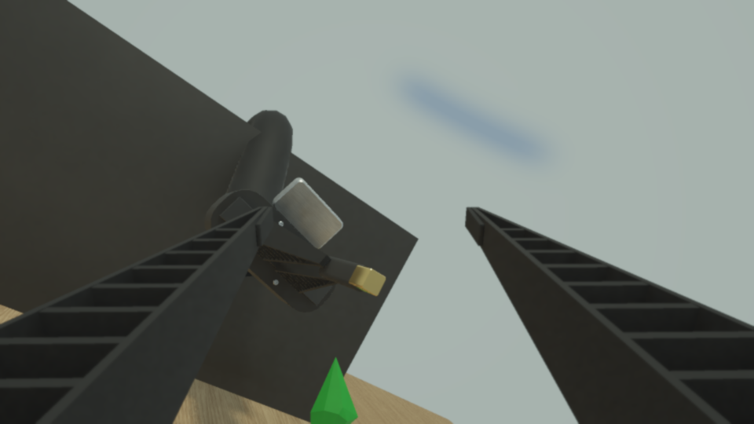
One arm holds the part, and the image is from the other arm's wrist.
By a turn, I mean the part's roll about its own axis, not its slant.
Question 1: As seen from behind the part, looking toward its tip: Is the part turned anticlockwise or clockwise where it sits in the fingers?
Clockwise

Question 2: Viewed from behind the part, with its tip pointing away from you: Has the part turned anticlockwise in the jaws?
No

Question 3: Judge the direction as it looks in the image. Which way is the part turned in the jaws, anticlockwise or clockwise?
Anticlockwise
